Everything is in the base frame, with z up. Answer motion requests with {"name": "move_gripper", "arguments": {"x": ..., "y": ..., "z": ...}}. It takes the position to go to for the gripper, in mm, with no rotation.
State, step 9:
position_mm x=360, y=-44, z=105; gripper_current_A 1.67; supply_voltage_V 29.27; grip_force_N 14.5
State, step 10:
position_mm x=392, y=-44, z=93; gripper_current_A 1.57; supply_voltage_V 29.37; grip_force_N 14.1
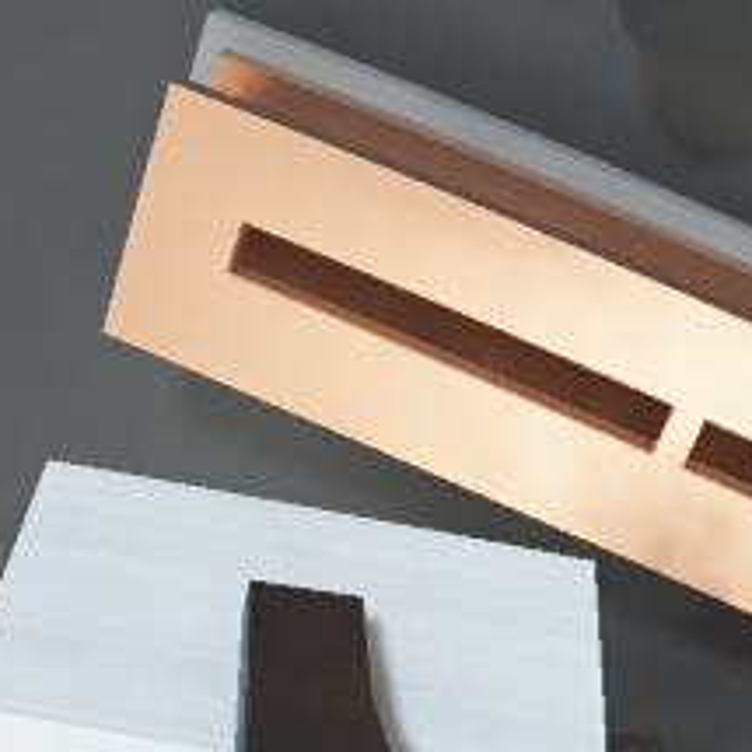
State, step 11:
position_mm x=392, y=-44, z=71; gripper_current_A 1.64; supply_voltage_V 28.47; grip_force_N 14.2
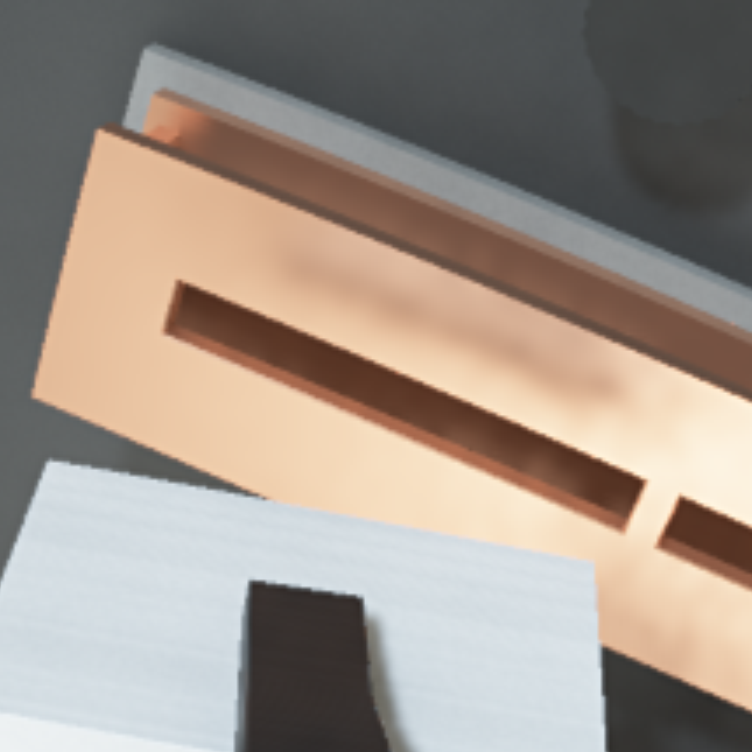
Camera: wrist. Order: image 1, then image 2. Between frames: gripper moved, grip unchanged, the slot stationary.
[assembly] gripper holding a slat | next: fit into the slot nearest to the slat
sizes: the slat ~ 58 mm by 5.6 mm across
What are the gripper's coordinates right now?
x=392, y=-44, z=71
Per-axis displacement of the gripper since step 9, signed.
x=32, y=0, z=-34
